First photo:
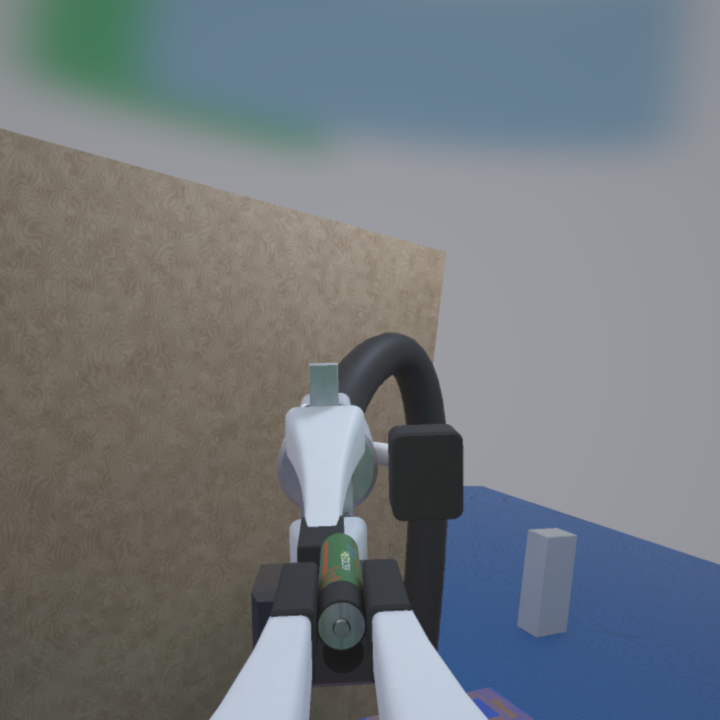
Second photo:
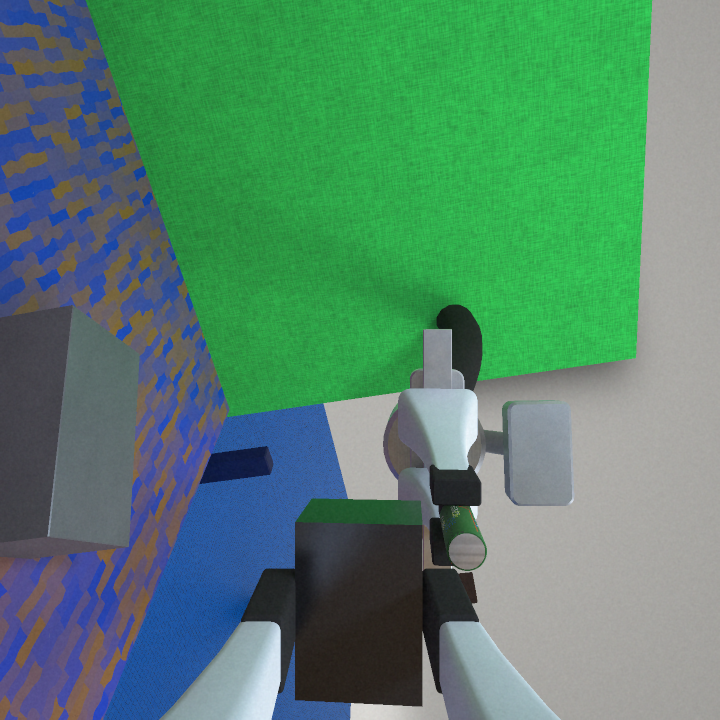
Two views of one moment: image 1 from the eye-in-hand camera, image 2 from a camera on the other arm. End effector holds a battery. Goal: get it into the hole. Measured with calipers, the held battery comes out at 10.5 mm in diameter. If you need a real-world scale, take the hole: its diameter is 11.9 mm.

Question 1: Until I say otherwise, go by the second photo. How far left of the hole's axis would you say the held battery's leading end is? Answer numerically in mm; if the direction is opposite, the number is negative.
-30
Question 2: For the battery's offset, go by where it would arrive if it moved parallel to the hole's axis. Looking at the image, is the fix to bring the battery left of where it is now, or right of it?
The fix is to bring it left.
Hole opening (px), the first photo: (343, 652)
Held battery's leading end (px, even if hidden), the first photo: (339, 551)
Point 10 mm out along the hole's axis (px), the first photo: (344, 672)
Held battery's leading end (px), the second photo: (466, 551)
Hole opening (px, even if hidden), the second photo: (353, 550)
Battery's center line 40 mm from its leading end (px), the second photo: (454, 511)
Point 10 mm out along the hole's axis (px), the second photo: (356, 538)
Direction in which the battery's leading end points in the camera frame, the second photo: [-0.09, 0.00, -1.00]
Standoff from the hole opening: 2 mm
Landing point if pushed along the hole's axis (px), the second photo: (467, 554)
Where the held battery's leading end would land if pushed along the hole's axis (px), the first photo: (339, 548)
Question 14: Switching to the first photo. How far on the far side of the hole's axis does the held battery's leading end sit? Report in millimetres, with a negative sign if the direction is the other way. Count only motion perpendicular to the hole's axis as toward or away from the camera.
-30
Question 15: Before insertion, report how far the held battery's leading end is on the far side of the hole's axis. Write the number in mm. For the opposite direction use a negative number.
-30
